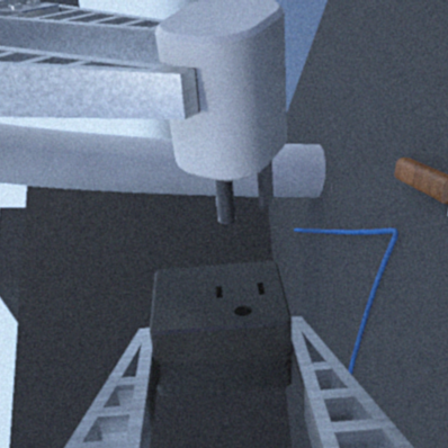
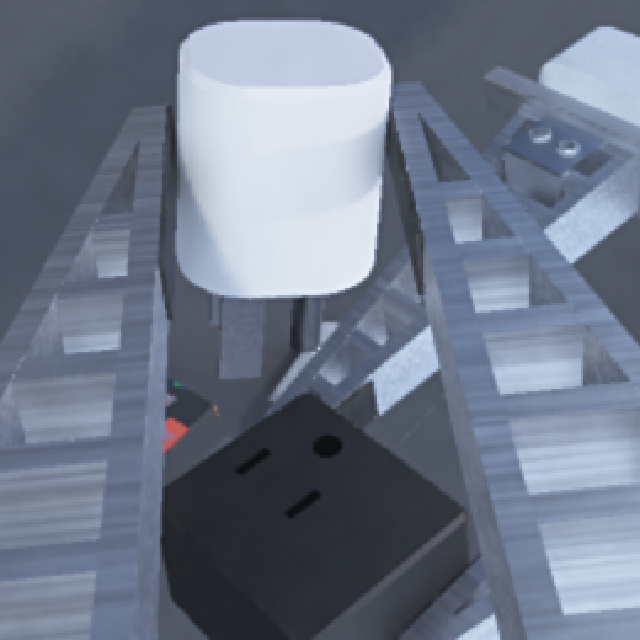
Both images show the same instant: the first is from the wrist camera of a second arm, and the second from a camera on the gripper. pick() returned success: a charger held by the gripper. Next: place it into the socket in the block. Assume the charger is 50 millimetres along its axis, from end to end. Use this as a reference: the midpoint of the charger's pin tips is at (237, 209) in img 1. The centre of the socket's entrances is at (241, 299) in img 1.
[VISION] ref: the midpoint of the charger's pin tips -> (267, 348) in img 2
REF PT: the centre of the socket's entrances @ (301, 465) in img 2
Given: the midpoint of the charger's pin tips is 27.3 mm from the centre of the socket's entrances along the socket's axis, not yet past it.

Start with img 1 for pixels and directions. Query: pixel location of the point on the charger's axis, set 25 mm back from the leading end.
(230, 123)

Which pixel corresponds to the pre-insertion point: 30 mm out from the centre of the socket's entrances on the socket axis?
(236, 205)

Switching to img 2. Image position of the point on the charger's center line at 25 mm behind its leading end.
(275, 209)

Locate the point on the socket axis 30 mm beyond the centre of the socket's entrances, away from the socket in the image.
(285, 324)

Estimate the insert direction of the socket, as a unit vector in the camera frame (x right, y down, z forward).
[0.07, 0.89, 0.45]

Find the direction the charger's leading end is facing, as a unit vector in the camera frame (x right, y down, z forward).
[-0.06, 0.92, 0.39]

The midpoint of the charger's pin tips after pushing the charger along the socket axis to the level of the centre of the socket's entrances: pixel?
(282, 476)

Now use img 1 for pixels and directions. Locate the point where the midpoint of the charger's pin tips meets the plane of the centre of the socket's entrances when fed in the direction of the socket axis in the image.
(241, 292)

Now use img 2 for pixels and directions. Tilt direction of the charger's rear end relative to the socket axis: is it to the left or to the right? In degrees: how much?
right, 8 deg

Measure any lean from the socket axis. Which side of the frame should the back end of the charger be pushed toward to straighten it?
Left

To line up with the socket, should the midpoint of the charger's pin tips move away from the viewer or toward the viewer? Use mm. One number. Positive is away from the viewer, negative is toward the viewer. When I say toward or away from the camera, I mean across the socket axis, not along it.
2

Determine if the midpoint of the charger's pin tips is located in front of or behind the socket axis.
in front

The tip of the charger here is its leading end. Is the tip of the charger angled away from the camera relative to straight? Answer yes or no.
no

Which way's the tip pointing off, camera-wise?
Toward the camera.

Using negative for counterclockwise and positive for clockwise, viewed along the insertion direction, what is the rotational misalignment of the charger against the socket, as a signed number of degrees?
+32°

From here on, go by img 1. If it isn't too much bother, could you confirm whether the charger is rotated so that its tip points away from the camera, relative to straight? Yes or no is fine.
Yes
